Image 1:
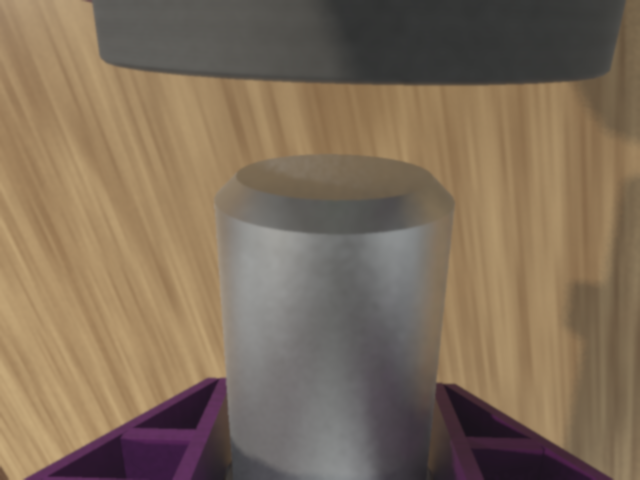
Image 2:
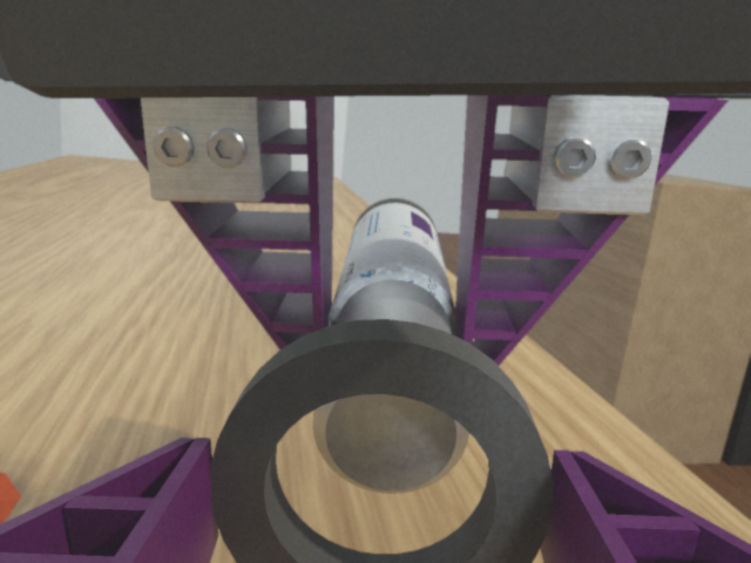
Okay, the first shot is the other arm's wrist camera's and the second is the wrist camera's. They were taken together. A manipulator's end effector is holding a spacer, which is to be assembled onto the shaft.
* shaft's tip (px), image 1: x=334, y=173
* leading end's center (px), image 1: x=349, y=60
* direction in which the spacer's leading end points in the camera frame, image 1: [-0.02, 0.92, 0.39]
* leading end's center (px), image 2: x=381, y=465
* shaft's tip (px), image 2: x=390, y=436
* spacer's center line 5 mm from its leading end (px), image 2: x=379, y=491
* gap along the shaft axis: 9.7 mm
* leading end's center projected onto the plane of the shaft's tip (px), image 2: x=383, y=421
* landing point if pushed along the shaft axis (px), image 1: x=346, y=179
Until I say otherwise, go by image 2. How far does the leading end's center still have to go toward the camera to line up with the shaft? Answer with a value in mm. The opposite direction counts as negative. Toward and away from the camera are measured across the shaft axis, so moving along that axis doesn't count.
-2.2
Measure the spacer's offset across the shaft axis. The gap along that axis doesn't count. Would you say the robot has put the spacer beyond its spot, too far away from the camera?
No
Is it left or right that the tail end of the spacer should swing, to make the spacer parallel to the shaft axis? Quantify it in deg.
right, 1 degree
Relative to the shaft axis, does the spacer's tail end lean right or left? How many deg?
left, 1 degree
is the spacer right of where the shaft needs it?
no
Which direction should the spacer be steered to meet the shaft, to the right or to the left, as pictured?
It should be steered to the right.
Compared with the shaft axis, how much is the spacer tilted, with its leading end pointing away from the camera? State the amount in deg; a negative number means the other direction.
2
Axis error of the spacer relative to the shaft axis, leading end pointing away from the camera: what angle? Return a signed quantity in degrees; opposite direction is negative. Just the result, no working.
2
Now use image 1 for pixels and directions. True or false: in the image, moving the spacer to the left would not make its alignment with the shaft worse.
True
